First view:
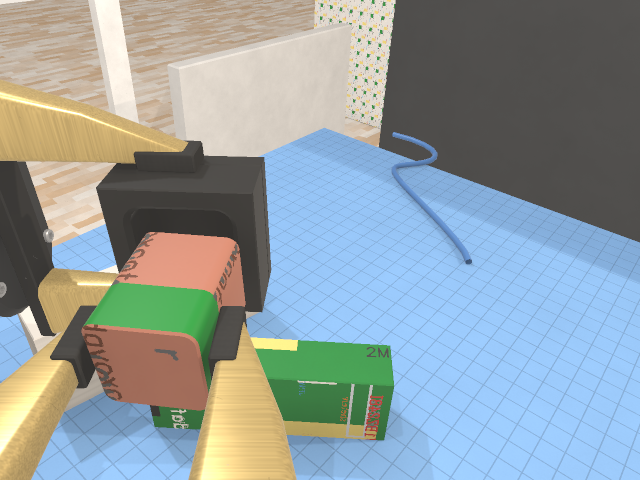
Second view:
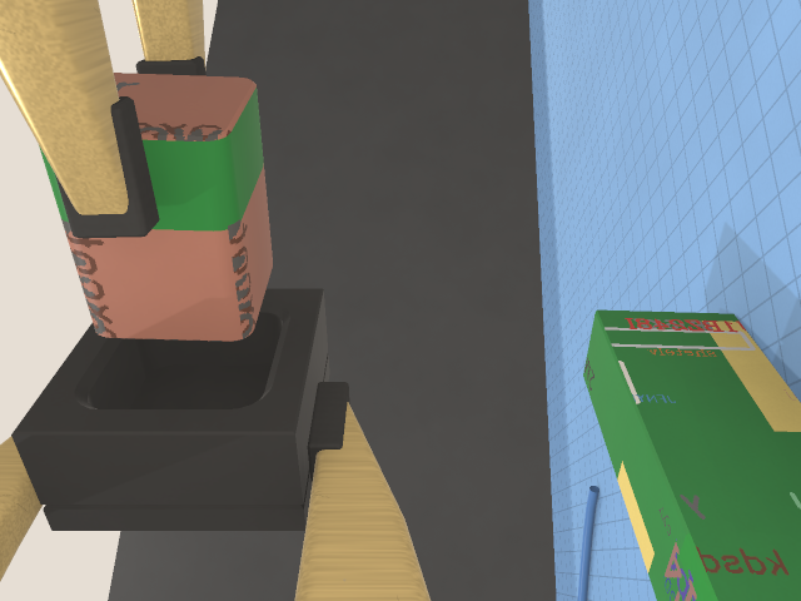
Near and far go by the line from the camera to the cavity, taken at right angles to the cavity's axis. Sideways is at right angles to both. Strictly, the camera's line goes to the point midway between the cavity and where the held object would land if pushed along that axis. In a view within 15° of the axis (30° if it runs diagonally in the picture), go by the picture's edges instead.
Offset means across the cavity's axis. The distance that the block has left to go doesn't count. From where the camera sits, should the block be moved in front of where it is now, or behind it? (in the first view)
behind
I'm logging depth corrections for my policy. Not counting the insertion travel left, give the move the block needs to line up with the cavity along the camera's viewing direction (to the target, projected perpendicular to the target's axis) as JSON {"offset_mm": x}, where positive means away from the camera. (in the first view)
{"offset_mm": 3}
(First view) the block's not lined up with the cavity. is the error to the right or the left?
to the right
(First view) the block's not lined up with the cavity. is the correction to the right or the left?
to the left
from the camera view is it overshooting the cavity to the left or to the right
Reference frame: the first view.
to the right
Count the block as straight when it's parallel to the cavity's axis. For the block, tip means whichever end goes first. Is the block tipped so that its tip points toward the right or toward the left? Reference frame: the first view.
Its tip points toward the right.
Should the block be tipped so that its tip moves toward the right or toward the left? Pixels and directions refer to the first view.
Its tip should move toward the left.
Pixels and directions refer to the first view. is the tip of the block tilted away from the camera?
no
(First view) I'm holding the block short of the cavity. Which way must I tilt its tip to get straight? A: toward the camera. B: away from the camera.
B
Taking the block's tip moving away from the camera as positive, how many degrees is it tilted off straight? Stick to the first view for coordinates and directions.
-4°
